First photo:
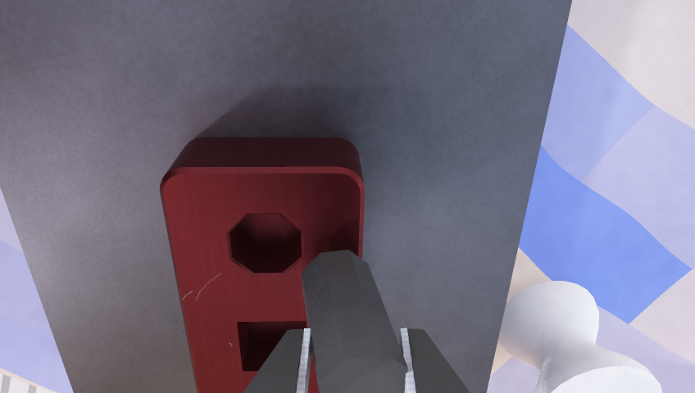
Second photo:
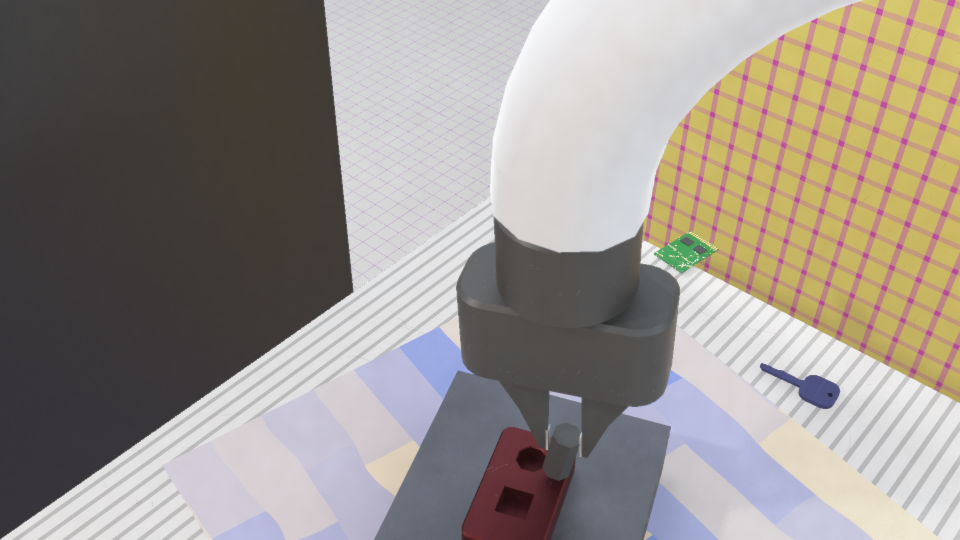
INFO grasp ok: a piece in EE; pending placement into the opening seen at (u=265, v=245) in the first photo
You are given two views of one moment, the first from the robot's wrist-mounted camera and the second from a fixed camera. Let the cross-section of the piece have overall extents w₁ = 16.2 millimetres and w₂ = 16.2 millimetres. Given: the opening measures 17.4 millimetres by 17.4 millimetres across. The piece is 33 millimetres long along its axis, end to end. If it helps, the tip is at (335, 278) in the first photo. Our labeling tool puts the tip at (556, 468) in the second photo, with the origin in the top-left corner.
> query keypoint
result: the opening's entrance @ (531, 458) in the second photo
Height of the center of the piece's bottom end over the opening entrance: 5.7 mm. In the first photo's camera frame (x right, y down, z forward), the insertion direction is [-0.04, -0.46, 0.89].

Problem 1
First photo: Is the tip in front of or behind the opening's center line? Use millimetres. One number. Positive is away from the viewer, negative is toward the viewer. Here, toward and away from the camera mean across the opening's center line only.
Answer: +4
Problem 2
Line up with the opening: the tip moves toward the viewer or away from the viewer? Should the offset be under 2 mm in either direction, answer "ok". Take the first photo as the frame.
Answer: toward
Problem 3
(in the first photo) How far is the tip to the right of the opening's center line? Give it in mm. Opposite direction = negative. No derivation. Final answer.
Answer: +18
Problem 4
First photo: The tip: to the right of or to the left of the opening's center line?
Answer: right
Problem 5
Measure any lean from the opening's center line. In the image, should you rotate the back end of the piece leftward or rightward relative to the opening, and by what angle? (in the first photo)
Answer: Leftward, 8°
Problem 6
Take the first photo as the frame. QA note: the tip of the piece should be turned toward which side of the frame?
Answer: Right
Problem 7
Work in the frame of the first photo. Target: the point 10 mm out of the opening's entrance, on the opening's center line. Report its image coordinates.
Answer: (261, 270)
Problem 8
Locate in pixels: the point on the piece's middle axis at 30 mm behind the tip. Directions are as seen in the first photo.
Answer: (361, 376)
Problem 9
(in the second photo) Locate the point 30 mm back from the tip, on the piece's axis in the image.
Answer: (566, 437)
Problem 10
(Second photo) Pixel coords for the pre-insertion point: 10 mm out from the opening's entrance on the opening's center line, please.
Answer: (532, 448)
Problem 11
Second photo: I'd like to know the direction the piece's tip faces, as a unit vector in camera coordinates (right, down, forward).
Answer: [-0.14, 0.71, 0.69]
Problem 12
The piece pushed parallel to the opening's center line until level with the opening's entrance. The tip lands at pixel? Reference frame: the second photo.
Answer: (556, 474)
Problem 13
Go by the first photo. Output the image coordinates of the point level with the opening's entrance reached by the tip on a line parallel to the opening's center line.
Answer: (334, 264)
